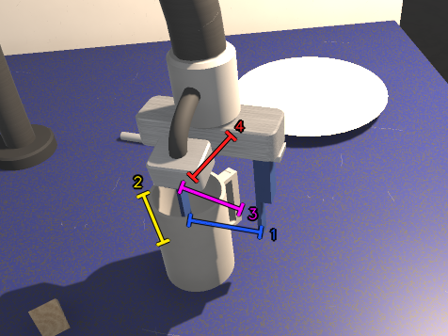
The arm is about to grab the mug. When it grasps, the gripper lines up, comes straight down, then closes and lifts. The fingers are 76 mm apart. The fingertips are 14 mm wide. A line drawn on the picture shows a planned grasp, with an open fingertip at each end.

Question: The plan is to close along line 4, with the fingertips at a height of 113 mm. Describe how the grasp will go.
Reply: The fingers miss it, and close on air.
